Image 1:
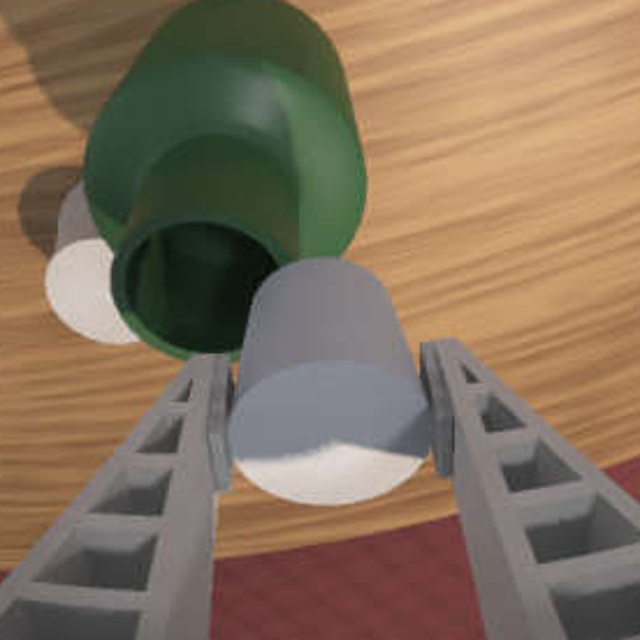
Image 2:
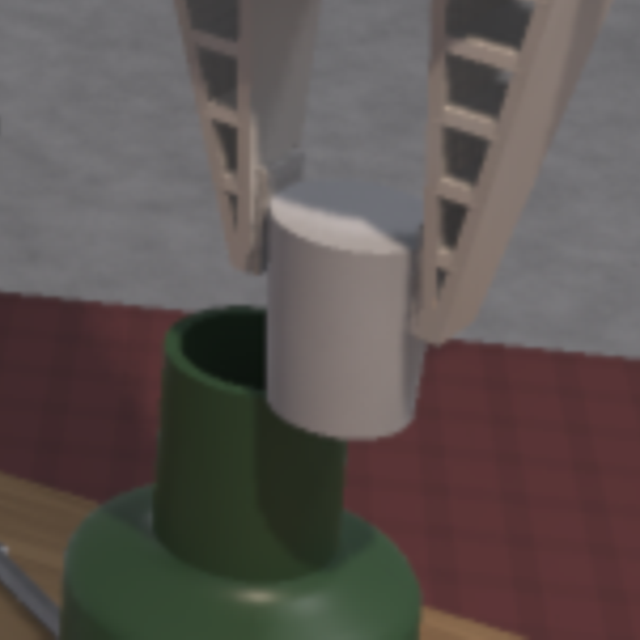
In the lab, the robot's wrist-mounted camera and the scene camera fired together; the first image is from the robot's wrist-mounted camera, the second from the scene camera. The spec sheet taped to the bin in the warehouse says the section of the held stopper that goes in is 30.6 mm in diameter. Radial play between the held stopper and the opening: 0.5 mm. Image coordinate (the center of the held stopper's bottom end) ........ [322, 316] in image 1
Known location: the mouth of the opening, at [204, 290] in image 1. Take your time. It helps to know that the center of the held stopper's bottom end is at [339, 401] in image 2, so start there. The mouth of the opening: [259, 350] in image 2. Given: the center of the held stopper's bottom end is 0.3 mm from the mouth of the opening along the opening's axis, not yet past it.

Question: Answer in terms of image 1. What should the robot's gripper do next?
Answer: Move the held stopper 23 mm to the left and 4 mm nearer to the camera. Then slide it straight in.
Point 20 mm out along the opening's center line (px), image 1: [194, 348]
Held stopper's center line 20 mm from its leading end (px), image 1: [326, 374]
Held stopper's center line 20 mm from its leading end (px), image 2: [348, 304]
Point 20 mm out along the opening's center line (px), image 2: [266, 256]
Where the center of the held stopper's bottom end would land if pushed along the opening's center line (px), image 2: [339, 403]
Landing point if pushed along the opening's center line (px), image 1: [322, 315]
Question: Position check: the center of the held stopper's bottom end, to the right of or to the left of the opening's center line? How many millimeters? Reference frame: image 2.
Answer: 16 mm right
